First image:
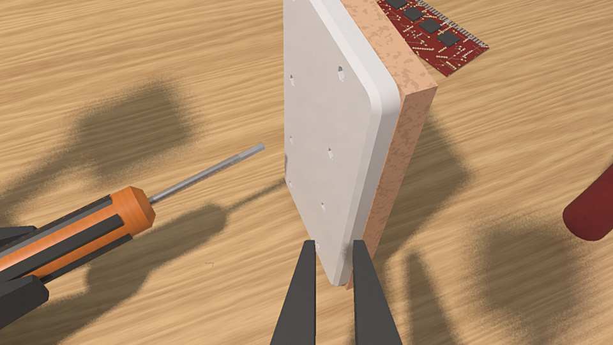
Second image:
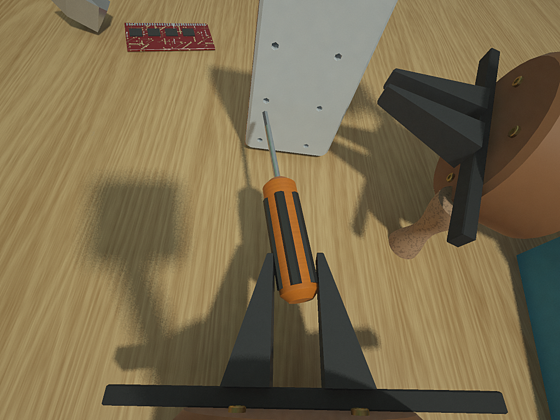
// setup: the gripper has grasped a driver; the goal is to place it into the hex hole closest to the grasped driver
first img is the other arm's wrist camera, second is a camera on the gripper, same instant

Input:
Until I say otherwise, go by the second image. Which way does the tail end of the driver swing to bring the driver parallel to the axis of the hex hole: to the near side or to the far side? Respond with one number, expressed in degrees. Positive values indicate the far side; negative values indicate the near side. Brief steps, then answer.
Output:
If it were straight, the driver would be seen about 41° from end-on
It's seen about 45° from end-on
Its tail end leans 45 - 41 = 4° to the far side, so its leading end points to the near side
So: -4
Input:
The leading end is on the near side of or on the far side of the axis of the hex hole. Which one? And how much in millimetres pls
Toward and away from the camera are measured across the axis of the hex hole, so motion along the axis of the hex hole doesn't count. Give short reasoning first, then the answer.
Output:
The second image: leading end at (264, 112), hex hole at (266, 100)
The first image: leading end at (263, 145), hex hole at (291, 140)
Let g be the gap along the axis, d the offset away from the second image's camera, and s the offset to the right in the second image
s ≈ -0.4 mm
In the second image it looks 6.1 mm out along the axis: 0.63 g + 0.77 d = 6.1
In the first image it looks 10.5 mm out along the axis: 0.98 g + 0.17 d - 0.14 s = 10.5
Solving: g = 10.8 mm, d = -0.9 mm
So: near side, 0.9 mm
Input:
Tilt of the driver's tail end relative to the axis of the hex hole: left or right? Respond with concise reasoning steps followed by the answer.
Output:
Leading end at (264, 112)
50 mm back along its center line: (280, 191)
If it were straight, that would be at (260, 189)
The difference has a component of 19.6 px right
At about 2.18 px/mm, that's 19.6 / 2.18 = 9.0 mm
Its tail end leans asin(9.0 / 50) = 10° that way, so its leading end points left
So: right
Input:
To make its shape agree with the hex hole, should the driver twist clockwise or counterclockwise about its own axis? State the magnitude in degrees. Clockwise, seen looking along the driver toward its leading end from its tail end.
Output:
Hard to tell from this view: somewhere between 45° clockwise and 3° clockwise. I'd look again from closer, or from another side.
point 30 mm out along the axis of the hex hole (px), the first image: (213, 163)
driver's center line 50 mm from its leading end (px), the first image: (134, 209)
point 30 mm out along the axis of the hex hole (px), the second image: (264, 140)
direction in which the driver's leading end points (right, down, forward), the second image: [-0.16, -0.88, 0.44]
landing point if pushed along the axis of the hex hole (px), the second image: (265, 99)
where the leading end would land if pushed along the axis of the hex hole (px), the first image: (290, 137)
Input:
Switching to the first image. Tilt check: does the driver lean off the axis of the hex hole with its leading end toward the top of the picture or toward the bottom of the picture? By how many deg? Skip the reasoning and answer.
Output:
up, 10°
